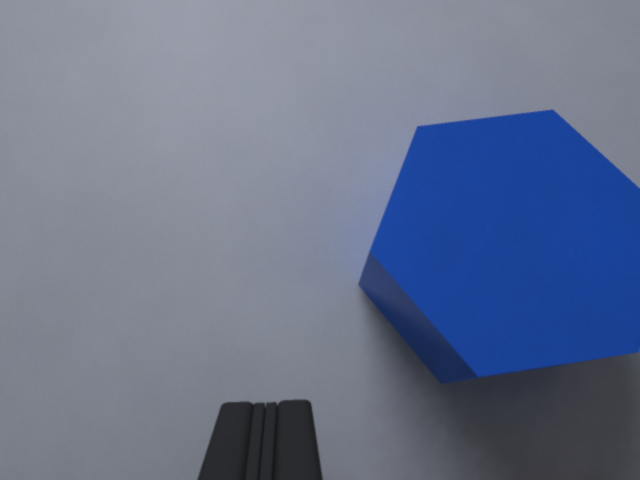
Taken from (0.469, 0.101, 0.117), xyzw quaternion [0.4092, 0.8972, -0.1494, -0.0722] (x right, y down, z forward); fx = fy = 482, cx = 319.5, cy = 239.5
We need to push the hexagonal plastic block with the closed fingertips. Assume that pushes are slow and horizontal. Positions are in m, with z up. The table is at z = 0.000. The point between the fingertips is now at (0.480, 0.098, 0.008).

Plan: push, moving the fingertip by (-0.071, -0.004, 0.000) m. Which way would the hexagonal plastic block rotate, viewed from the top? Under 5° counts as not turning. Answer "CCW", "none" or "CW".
CW
